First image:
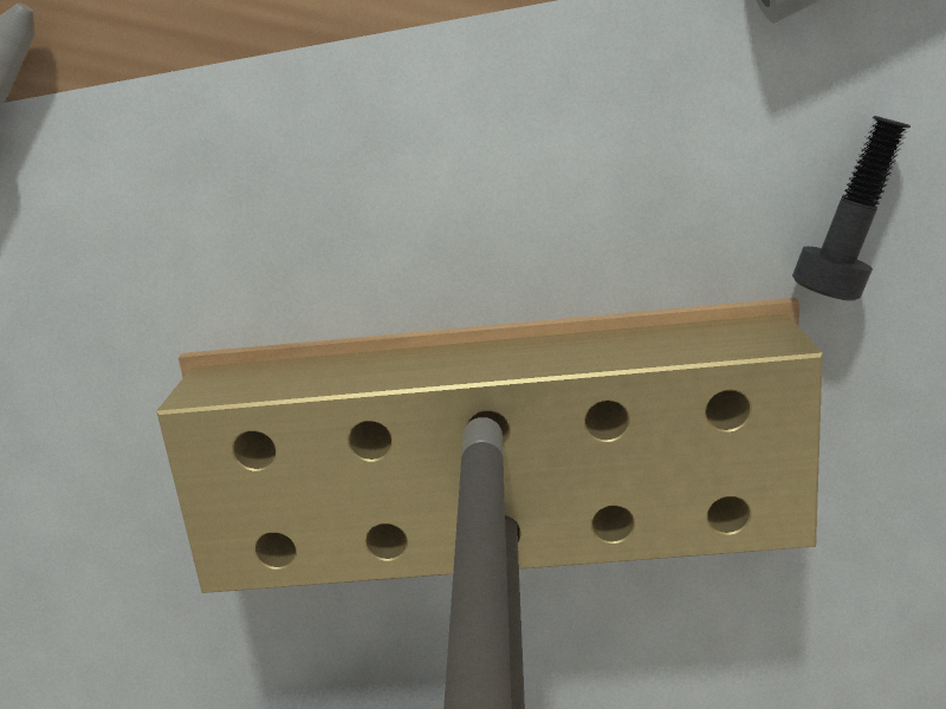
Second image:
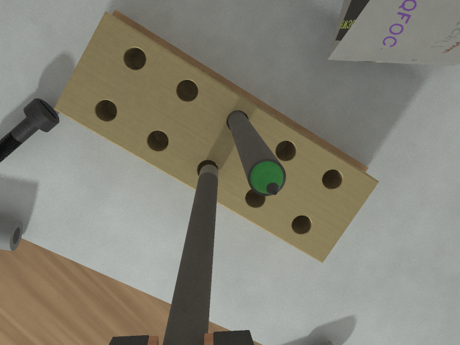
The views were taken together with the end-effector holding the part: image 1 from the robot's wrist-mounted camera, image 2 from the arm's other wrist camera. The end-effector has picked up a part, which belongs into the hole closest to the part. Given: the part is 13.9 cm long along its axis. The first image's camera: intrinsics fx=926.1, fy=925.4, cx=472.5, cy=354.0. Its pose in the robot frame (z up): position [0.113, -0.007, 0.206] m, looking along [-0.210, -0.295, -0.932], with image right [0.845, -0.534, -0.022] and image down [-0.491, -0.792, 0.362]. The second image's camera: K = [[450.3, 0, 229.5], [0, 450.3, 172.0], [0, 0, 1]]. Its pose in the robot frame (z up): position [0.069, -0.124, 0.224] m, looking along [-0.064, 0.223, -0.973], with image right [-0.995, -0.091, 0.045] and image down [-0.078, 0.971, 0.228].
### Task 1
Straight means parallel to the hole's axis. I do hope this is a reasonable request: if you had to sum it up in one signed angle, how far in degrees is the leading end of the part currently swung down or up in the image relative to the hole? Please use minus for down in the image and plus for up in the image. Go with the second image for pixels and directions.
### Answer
+2°
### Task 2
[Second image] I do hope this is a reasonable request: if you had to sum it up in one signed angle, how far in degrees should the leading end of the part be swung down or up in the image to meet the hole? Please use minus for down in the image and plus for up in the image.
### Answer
-2°
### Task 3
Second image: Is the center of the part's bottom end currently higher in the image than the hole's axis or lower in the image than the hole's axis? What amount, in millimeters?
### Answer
lower, 0.8 mm
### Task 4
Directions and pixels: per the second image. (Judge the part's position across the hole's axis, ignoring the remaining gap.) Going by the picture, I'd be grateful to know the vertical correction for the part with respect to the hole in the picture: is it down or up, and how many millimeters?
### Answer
Up, 0.8 mm
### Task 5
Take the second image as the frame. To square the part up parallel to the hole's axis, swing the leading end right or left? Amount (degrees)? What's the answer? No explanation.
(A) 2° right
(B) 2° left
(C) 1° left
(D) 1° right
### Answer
B
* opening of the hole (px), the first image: [487, 431]
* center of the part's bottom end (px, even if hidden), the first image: [482, 433]
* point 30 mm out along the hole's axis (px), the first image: [486, 503]
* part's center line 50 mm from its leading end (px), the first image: [480, 556]
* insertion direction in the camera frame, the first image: [0.02, -0.36, 0.93]
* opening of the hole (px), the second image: [207, 170]
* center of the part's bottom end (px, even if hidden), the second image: [209, 172]
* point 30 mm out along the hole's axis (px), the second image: [207, 187]
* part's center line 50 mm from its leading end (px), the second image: [203, 213]
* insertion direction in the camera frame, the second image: [-0.04, -0.23, 0.97]
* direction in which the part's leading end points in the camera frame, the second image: [-0.01, -0.27, 0.96]
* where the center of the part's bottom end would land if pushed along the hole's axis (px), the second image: [209, 172]
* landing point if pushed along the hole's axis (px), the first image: [482, 430]
